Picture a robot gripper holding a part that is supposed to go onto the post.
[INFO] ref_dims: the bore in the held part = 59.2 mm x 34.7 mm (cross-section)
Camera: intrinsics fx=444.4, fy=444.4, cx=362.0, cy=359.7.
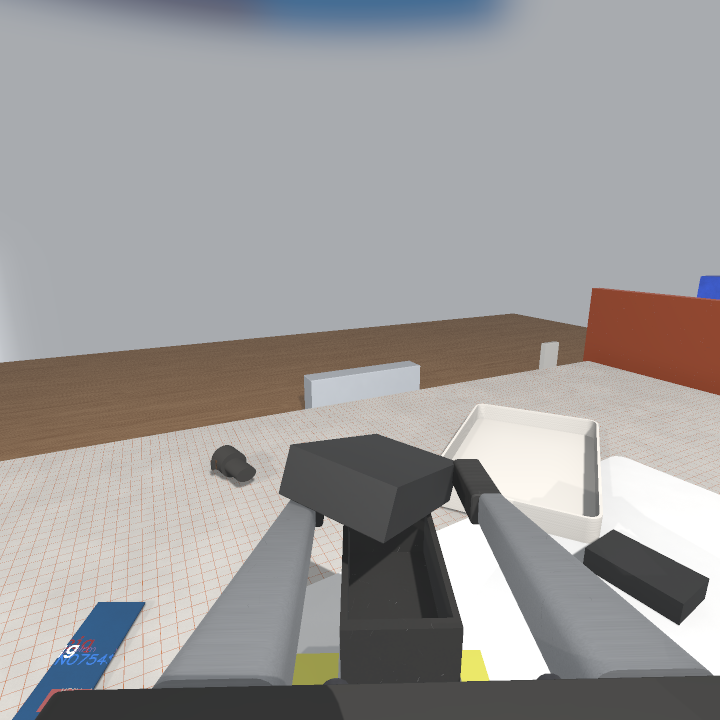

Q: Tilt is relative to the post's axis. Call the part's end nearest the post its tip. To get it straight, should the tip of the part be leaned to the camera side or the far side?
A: Lean it 14.2° to the far side.
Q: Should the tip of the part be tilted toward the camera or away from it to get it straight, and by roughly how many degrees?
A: Away from the camera, 14.2°
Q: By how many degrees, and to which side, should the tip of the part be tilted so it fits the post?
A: 13.4° to the right
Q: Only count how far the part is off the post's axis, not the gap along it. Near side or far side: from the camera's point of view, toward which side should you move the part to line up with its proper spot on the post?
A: Near side
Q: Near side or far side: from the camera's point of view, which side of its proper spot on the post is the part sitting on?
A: Far side
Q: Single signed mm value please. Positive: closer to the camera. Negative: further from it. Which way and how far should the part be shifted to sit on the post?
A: 15.1
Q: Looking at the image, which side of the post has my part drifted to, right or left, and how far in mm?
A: Left, 6.6 mm
